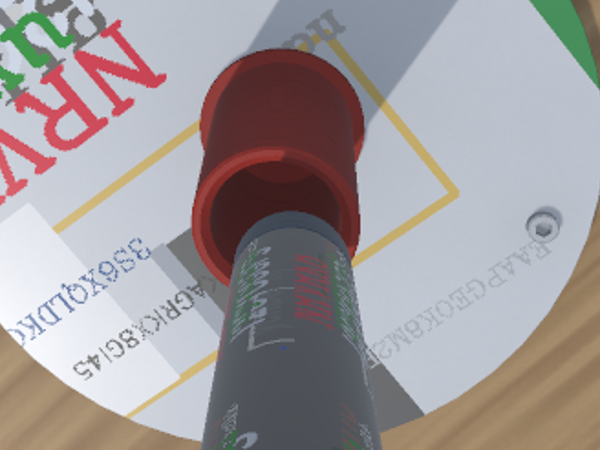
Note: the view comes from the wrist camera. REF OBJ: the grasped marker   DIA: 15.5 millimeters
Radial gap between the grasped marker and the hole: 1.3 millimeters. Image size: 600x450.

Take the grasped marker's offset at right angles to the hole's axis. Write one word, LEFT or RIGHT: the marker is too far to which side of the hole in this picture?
RIGHT
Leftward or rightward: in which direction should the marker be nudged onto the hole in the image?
Leftward
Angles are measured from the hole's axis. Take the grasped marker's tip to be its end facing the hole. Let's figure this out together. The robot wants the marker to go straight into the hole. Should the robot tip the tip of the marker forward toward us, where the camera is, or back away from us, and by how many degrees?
Forward toward us, 11 degrees.
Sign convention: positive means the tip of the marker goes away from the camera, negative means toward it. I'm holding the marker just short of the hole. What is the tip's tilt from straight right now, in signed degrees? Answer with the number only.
11
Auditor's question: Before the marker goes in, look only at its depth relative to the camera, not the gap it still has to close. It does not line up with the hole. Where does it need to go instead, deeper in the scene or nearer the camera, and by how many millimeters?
Nearer the camera, 3 mm
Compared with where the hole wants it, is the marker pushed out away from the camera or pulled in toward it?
Pushed out
